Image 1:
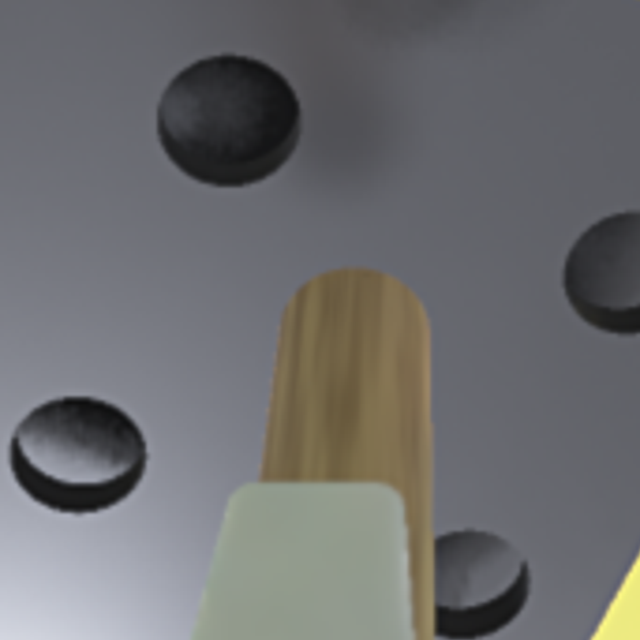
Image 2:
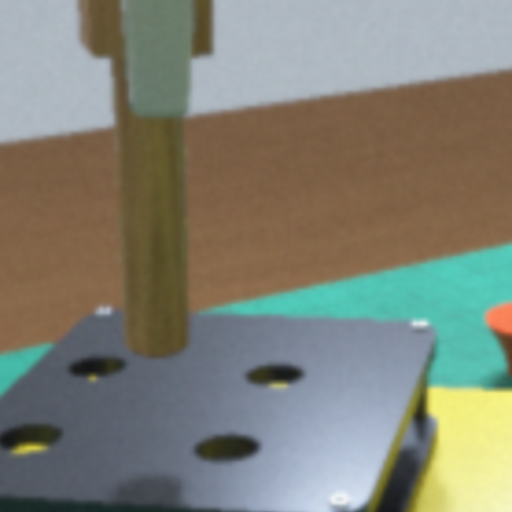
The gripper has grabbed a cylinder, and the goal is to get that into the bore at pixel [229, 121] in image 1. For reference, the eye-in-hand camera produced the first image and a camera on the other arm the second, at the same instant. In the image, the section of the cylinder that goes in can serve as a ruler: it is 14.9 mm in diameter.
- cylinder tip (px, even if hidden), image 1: [354, 327]
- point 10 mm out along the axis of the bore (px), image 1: [226, 162]
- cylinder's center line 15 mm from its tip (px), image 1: [350, 410]
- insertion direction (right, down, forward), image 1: [-0.07, -0.31, 0.95]
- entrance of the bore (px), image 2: [227, 448]
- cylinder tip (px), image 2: [157, 348]
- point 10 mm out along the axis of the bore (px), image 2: [223, 408]
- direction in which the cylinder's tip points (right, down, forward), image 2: [-0.05, 0.88, 0.48]
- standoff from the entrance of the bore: 21.5 mm
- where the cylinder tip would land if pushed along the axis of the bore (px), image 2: [167, 432]
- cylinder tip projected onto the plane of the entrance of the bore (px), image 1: [347, 226]
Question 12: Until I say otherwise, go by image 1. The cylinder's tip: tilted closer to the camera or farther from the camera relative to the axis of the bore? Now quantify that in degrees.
1° farther
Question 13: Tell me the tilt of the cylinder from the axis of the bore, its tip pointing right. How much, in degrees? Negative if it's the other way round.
4
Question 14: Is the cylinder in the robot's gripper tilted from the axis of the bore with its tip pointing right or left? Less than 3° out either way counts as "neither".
right
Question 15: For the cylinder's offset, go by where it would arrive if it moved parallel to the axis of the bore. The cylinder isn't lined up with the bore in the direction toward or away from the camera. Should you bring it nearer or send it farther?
Nearer
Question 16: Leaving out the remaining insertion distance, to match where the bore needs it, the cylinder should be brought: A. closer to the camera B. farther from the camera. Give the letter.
A
